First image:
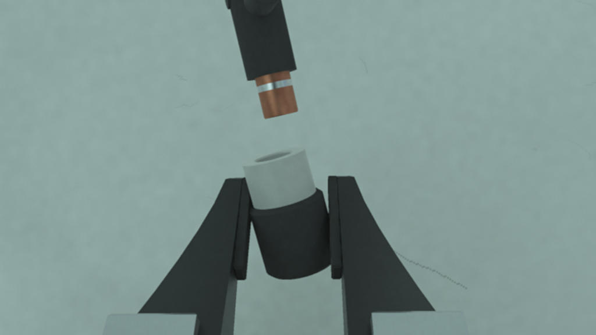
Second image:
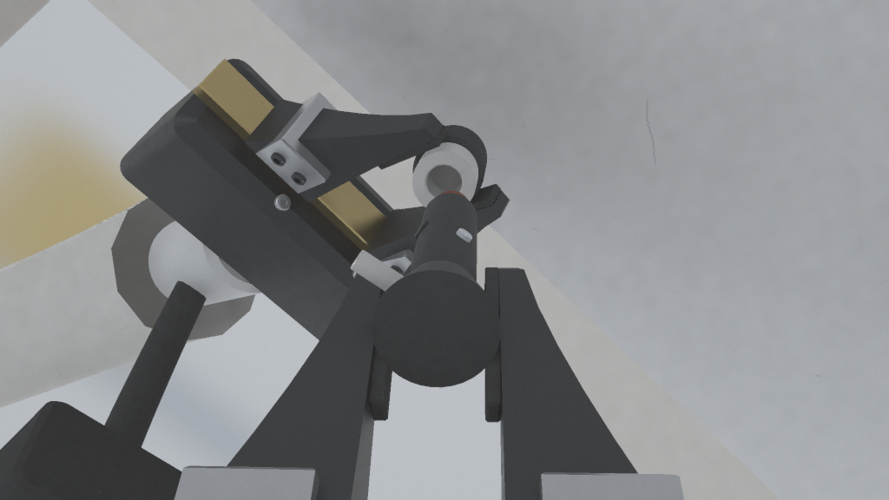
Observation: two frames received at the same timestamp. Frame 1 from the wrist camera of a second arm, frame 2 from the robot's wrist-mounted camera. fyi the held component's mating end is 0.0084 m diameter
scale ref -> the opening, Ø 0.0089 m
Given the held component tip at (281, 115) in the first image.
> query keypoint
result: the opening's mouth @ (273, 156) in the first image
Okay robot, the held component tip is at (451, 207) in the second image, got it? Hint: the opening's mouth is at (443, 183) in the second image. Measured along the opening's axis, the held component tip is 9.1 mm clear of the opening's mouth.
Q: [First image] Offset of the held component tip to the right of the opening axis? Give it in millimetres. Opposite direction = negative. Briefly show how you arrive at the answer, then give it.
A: Leading end at (281, 115), opening at (273, 156)
Gap along the axis ≈ 9.1 mm
Pushed straight in, it lands at (291, 151)
Its miss has a component of 18.2 px to the right
Scale that way ≈ 4.13 px/mm
Offset = 18.2 / 4.13 = 4.4 mm
Answer: +4.4

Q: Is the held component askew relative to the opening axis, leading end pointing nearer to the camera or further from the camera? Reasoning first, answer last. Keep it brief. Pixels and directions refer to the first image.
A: Leading end at (281, 115)
20 mm back along its center line: (261, 31)
If it were straight, that would be at (259, 31)
The difference has a component of 0.5 px further from the camera
At about 0.49 px/mm, that's 0.5 / 0.49 = 1.0 mm
Its rear end leans asin(1.0 / 20) = 3° that way, so its leading end points nearer to the camera
Answer: Nearer

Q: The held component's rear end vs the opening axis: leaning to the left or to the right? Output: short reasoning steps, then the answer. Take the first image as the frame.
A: Leading end at (281, 115)
20 mm back along its center line: (261, 31)
If it were straight, that would be at (259, 31)
The difference has a component of 2.8 px to the right
At about 4.31 px/mm, that's 2.8 / 4.31 = 0.6 mm
Its rear end leans asin(0.6 / 20) = 2° that way, so its leading end points to the left
Answer: Right

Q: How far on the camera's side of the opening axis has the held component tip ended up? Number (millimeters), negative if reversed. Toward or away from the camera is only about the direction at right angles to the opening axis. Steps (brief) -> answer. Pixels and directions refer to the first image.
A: The first image: leading end at (281, 115), opening at (273, 156)
The second image: leading end at (451, 207), opening at (443, 183)
Let g be the gap along the axis, d the offset away from the first image's camera, and s the offset to the right in the first image
s ≈ 4.4 mm
In the first image it looks 8.9 mm out along the axis: 0.99 g + 0.14 d = 8.9
In the second image it looks 4.5 mm out along the axis: 0.27 g - 0.88 d + 0.38 s = 4.5
Solving: g = 9.1 mm, d = -0.4 mm
Answer: +0.4
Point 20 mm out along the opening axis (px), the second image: (434, 206)
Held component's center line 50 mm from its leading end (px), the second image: (441, 288)
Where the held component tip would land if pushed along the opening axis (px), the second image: (455, 196)

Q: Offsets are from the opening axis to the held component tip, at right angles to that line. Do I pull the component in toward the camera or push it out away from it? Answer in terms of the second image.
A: Pull it in toward the camera, 2.3 mm.

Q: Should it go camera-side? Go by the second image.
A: Yes.

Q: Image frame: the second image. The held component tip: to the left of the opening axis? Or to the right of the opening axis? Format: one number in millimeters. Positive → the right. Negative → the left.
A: +3.8

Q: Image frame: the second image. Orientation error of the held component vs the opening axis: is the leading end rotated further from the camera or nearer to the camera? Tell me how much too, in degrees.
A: Further, 2°

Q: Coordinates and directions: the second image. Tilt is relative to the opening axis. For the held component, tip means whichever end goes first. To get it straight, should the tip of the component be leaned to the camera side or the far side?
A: Lean it 2° to the camera side.
